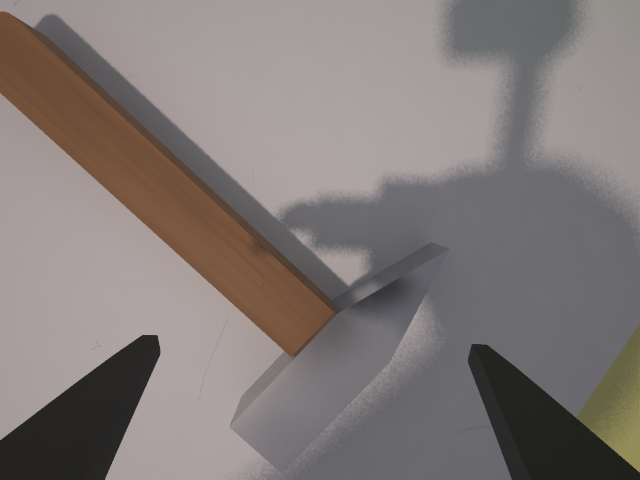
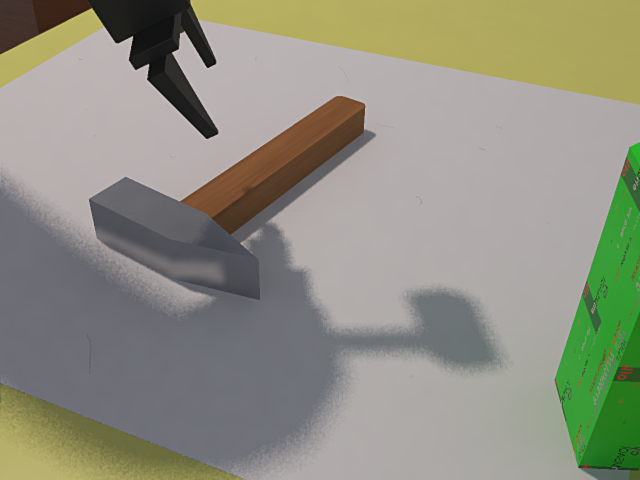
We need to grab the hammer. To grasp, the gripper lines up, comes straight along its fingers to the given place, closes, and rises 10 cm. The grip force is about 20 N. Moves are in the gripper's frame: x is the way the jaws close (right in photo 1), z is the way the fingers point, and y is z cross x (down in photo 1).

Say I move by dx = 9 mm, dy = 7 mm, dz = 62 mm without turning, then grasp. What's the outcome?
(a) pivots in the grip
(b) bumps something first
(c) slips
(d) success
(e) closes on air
e

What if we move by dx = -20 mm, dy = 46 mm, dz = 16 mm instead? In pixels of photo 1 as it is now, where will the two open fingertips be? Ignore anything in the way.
(134, 414) and (367, 420)

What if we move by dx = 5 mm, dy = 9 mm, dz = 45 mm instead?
(219, 272) and (439, 278)

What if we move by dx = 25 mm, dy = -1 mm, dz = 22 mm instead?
(272, 289) and (535, 296)

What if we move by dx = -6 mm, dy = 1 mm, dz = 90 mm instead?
(214, 194) and (394, 199)

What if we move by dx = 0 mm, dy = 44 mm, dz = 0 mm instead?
(181, 455) and (440, 462)

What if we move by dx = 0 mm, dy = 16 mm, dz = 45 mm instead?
(208, 289) and (424, 295)

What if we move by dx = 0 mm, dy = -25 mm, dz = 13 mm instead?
(160, 227) and (475, 236)
